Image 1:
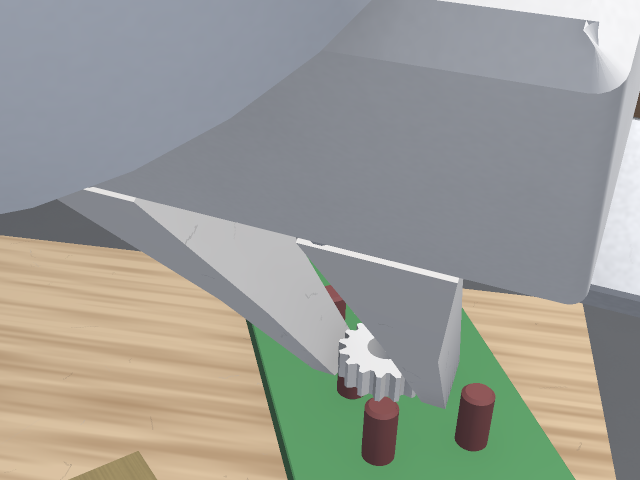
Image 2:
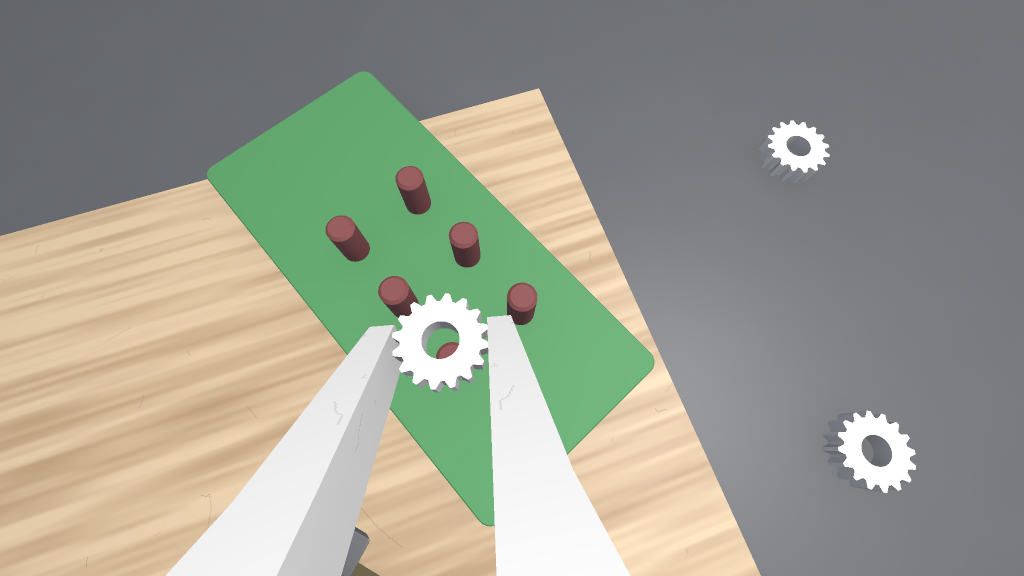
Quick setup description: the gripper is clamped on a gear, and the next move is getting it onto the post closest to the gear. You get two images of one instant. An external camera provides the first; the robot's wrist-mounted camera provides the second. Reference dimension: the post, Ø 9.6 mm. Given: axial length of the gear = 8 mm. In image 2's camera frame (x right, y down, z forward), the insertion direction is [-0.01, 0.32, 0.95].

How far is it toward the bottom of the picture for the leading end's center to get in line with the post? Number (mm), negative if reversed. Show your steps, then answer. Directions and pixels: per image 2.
Leading end at (444, 345), post at (451, 357)
Gap along the axis ≈ 11.0 mm
Pushed straight on, it lands at (449, 353)
Its miss has a component of 4.0 px toward the top of the picture
Scale that way ≈ 3.37 px/mm
Offset = 4.0 / 3.37 = 1.2 mm
So: 1.2
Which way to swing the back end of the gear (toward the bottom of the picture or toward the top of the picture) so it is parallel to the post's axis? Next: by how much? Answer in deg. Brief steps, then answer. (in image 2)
Leading end at (444, 345)
10 mm back along its center line: (439, 338)
If it were straight, that would be at (439, 338)
The difference has a component of 0.0 px toward the top of the picture
At about 3.9 px/mm, that's 0.0 / 3.9 = 0.0 mm
Its back end leans asin(0.0 / 10) = 0° that way
So: 0°
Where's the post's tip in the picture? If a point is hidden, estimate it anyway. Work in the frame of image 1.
(382, 405)
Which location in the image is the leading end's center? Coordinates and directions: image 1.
(384, 370)
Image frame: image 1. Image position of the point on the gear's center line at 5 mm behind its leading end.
(385, 355)
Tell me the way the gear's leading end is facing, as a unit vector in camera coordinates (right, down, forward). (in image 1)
[-0.03, 0.86, 0.50]
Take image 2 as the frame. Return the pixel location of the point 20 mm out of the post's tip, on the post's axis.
(442, 343)
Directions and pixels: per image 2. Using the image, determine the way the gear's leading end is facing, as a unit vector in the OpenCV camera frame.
[-0.01, 0.32, 0.95]
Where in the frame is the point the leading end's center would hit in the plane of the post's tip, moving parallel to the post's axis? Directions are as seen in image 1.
(381, 401)
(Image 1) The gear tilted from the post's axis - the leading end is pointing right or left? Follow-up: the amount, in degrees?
0°
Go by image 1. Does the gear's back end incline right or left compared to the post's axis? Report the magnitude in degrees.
0°
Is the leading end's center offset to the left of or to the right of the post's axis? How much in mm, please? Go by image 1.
left, 0.3 mm
